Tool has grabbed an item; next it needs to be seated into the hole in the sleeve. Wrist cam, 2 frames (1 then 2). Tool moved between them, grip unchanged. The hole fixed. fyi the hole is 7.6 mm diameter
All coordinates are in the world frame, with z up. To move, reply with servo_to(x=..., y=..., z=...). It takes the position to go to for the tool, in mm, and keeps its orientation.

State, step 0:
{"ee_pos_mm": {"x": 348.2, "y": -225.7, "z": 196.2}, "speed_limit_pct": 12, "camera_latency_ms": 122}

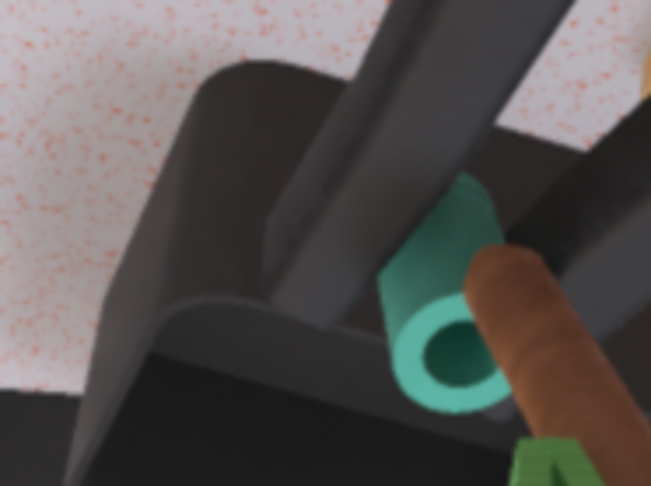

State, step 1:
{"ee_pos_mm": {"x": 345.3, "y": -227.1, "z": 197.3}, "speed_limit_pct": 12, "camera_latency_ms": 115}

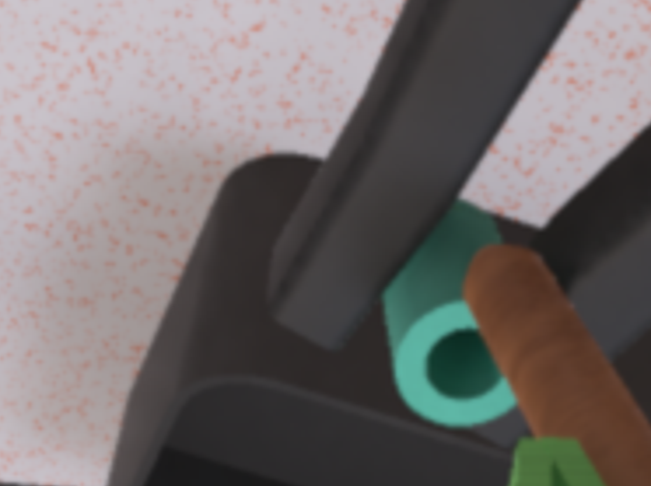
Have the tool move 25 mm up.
servo_to(x=345.3, y=-227.1, z=222.3)

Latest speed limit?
12%
